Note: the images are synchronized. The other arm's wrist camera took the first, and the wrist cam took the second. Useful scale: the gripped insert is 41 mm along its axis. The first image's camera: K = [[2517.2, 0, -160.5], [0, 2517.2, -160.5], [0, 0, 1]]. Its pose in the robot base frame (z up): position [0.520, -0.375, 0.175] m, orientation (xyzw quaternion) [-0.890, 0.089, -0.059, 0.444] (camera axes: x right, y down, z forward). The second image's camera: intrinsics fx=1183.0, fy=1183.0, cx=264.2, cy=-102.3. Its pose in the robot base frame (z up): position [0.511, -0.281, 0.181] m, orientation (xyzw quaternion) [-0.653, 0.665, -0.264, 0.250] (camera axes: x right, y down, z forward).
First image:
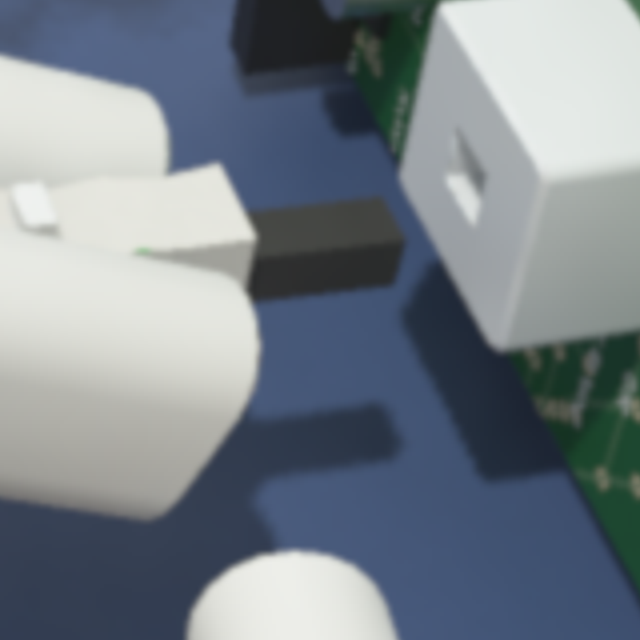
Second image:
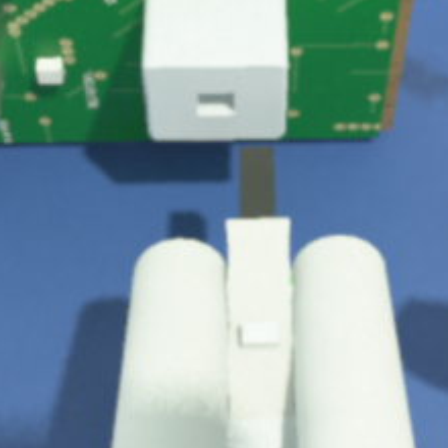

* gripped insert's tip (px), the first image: (389, 240)
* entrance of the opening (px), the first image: (465, 176)
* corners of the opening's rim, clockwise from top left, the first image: (457, 128), (485, 175), (473, 224), (446, 177)
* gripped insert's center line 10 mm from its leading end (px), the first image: (224, 260)
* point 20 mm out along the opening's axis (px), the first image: (141, 221)
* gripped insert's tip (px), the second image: (256, 156)
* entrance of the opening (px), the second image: (216, 104)
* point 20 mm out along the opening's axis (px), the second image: (215, 280)
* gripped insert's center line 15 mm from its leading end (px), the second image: (259, 291)
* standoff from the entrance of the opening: 7 mm
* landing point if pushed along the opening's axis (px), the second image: (255, 102)
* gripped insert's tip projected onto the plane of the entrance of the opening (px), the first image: (495, 225)

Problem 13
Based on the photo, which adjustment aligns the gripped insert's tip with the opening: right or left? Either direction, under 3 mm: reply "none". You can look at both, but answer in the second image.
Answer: left

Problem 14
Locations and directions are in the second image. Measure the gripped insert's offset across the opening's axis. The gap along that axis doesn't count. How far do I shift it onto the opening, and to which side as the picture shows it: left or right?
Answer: 4 mm to the left

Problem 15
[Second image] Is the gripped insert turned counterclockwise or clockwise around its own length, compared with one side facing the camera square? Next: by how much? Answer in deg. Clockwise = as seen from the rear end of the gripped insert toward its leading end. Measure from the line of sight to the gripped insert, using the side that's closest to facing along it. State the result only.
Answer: 0.1° clockwise

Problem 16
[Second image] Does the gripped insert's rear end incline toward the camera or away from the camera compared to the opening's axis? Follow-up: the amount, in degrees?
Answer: 2.2° toward

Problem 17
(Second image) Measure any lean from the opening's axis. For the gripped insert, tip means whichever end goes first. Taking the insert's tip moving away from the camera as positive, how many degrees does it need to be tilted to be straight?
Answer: -2.2°

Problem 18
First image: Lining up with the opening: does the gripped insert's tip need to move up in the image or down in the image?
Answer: up
